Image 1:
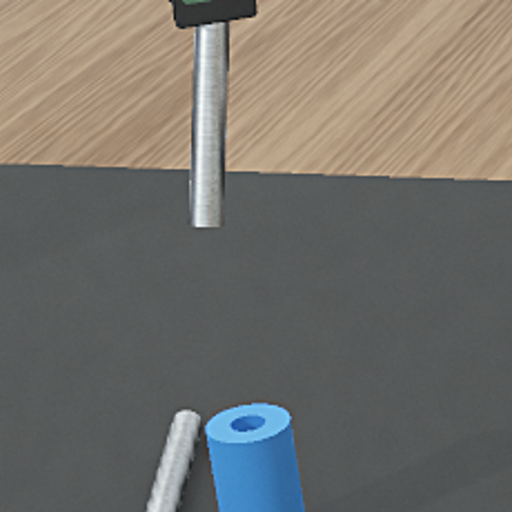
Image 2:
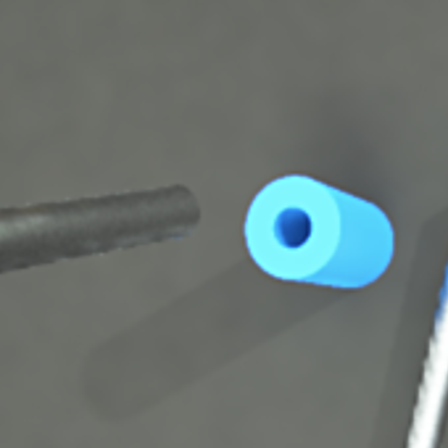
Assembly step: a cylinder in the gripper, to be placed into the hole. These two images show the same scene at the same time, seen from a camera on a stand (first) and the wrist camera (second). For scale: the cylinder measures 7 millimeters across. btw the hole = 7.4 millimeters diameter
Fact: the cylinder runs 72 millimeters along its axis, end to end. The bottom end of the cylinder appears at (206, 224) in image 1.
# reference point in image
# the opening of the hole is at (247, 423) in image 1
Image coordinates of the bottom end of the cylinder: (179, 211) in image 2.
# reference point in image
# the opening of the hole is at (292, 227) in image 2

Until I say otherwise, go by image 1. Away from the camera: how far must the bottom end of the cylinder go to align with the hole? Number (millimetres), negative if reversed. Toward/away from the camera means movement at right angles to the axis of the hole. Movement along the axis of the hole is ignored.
-2
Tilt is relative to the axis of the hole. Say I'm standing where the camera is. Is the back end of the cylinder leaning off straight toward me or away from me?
Away
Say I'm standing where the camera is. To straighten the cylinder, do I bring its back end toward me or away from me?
Toward
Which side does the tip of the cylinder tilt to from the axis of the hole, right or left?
Left
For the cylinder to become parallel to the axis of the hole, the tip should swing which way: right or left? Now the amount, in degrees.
Right, 11°
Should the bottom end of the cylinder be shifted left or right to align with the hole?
Right
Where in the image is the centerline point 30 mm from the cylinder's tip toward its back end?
(210, 73)
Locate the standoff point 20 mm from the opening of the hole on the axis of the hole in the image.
(233, 335)
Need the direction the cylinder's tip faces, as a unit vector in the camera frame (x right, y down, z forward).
[-0.05, 0.97, 0.25]
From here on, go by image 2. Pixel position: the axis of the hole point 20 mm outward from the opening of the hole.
(243, 214)
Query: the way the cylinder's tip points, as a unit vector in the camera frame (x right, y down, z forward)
[0.54, -0.21, 0.81]
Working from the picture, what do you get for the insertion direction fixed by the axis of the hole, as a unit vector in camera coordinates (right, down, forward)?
[0.37, 0.00, 0.93]
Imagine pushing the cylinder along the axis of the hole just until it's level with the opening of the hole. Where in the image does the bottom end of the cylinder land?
(301, 241)
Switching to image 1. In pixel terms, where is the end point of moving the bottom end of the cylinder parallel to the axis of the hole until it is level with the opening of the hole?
(238, 420)
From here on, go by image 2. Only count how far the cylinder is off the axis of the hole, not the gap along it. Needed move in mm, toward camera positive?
-2 mm
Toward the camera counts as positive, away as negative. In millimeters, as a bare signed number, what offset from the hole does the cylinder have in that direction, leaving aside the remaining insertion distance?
2
